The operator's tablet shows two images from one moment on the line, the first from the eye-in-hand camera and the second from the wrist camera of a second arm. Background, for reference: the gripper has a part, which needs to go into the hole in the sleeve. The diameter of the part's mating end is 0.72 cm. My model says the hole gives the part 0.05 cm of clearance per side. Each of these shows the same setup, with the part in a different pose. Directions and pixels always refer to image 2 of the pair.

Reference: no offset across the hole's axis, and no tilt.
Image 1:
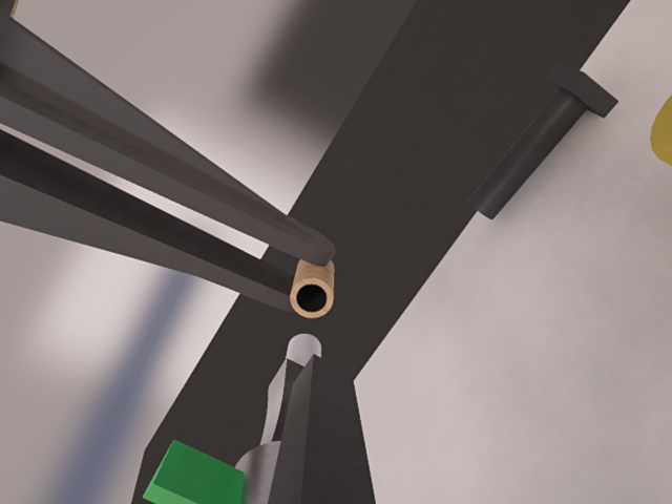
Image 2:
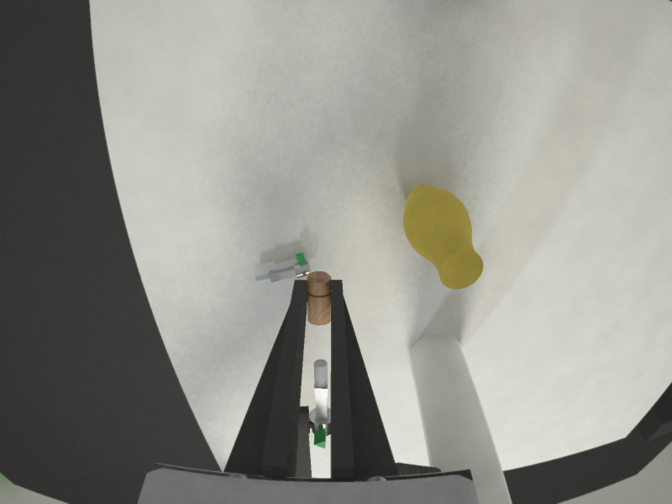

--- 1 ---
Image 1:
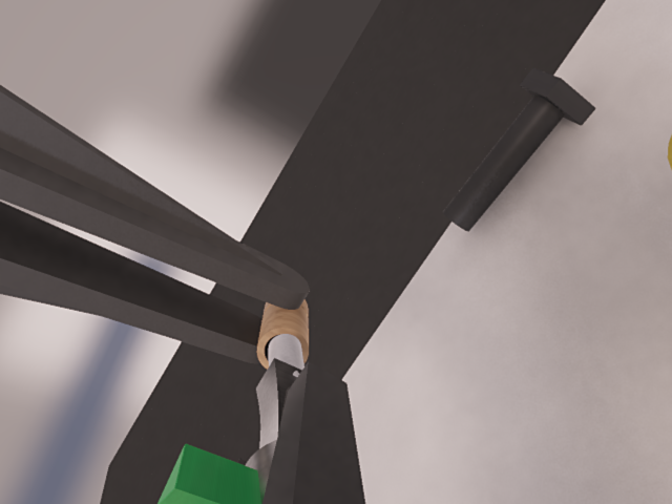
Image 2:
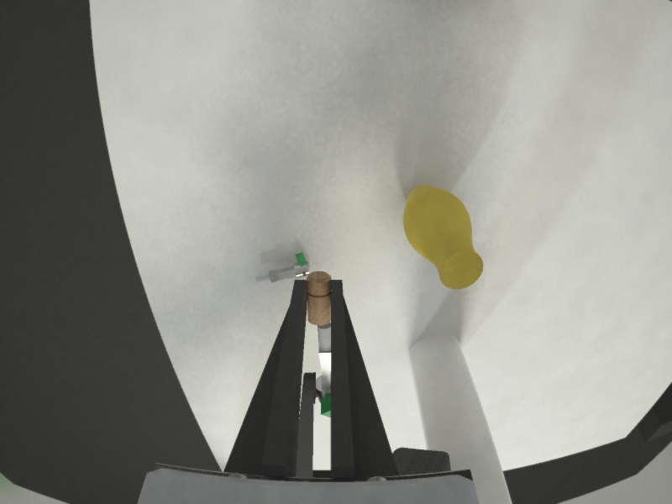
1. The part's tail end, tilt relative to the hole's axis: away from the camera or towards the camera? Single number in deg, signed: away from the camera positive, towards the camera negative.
+3
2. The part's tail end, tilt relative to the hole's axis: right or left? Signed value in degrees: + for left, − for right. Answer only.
-2
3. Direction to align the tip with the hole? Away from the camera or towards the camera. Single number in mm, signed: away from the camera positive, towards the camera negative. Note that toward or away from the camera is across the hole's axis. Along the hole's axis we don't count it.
+0.7
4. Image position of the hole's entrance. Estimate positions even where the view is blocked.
x=319, y=319
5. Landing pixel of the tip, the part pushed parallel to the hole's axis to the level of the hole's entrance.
x=324, y=319

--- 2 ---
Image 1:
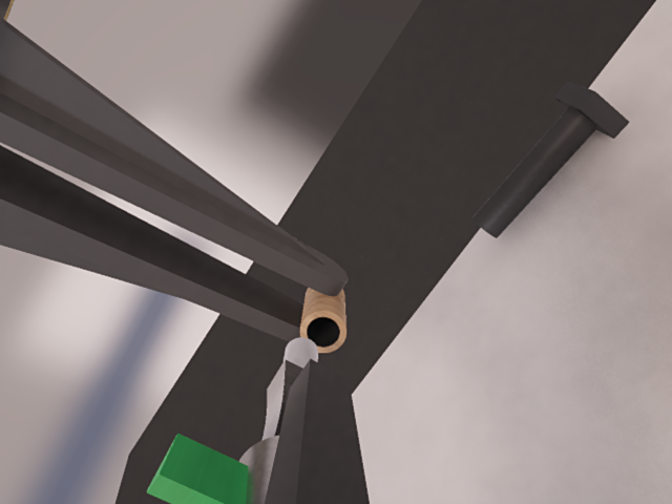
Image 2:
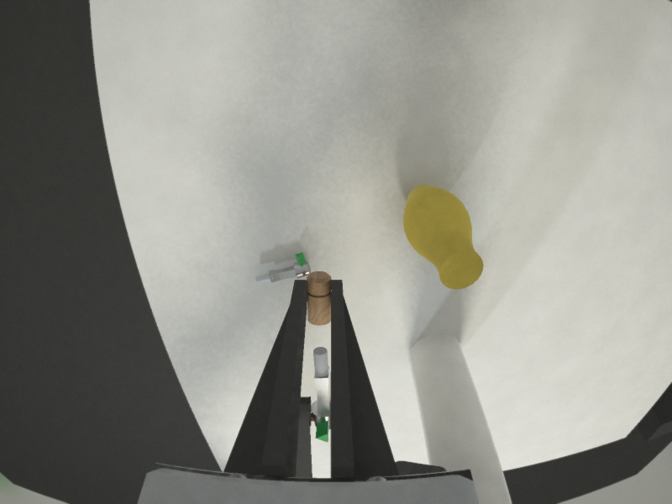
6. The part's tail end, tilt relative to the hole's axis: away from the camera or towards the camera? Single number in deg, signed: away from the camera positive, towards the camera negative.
0
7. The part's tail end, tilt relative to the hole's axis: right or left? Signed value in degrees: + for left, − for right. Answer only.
-2
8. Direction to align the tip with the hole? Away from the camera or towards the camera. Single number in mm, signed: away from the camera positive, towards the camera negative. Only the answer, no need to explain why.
+5.2
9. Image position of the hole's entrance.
x=319, y=319
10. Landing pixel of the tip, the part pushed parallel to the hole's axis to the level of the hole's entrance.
x=319, y=324
